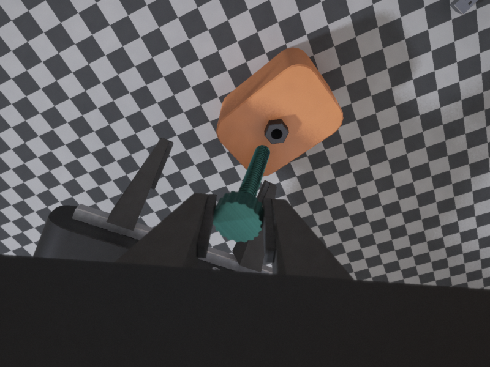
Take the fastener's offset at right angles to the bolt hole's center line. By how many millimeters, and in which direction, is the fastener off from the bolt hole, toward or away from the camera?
21 mm toward the camera
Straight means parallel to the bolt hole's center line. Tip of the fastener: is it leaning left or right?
Right.
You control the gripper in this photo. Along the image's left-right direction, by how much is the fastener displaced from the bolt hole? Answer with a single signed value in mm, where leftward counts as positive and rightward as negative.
+7 mm
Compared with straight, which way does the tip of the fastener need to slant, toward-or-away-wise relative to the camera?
Toward the camera
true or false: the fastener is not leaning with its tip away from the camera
false
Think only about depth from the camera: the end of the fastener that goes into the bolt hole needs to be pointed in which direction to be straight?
Toward the camera
